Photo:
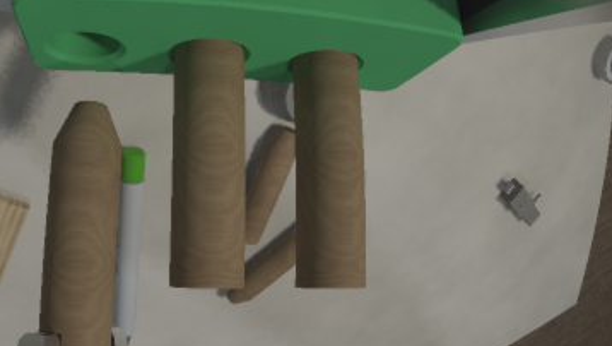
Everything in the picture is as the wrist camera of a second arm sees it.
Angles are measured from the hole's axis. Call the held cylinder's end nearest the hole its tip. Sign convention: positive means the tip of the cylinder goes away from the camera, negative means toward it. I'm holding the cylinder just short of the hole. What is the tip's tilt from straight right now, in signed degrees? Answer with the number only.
3

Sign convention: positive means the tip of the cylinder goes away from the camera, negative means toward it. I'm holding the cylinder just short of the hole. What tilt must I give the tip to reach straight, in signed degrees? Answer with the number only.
-3

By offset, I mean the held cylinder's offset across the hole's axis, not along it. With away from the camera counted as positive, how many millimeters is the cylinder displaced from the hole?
6.9 mm

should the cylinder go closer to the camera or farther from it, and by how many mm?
closer to the camera, 6.9 mm

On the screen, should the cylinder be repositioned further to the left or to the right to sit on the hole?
It should be repositioned further to the left.

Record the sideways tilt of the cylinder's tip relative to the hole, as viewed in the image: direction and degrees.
Right, 2°
